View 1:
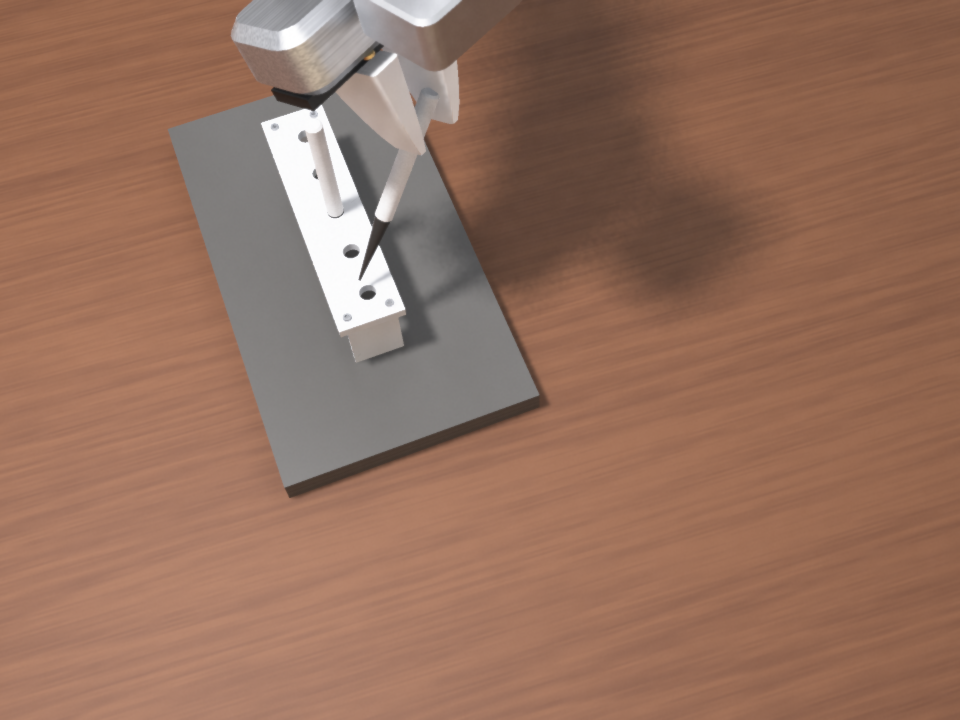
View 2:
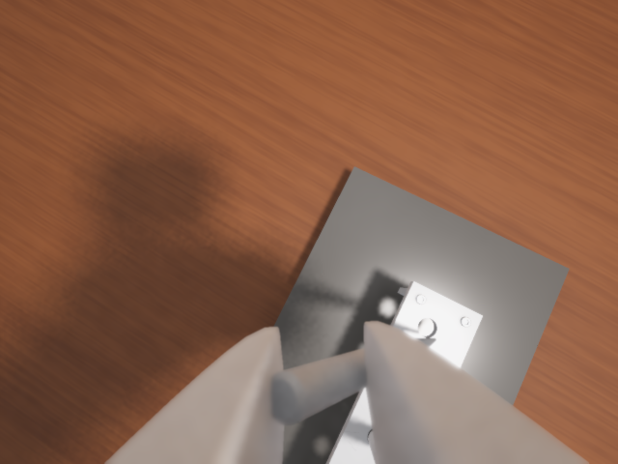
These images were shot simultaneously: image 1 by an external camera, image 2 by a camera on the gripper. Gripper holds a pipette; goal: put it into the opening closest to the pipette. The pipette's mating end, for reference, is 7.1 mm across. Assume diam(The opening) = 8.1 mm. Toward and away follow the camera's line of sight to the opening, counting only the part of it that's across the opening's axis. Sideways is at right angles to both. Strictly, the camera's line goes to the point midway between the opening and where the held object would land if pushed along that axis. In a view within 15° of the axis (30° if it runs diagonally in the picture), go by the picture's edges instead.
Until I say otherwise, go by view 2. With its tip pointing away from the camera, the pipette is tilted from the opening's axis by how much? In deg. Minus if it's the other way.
29.6
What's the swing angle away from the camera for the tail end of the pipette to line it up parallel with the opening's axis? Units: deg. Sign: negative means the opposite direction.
29.6
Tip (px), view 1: x=359, y=279
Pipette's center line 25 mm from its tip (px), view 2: x=416, y=346
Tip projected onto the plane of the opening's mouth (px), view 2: x=428, y=336
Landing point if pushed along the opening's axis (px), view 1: x=361, y=288
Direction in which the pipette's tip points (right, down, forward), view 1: [-0.35, 0.71, 0.61]
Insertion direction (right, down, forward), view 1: [0.04, 0.47, 0.88]
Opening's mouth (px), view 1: x=367, y=292
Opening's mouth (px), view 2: x=427, y=327
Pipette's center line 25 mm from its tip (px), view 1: x=376, y=236
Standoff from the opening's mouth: 8 mm
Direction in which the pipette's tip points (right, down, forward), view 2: [0.54, 0.16, 0.83]
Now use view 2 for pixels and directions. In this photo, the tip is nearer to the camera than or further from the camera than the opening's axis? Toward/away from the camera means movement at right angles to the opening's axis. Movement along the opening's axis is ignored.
Further
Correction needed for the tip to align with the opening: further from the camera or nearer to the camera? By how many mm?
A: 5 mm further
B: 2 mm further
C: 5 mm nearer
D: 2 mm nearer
D
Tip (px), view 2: x=434, y=339
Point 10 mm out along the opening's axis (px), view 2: x=435, y=331
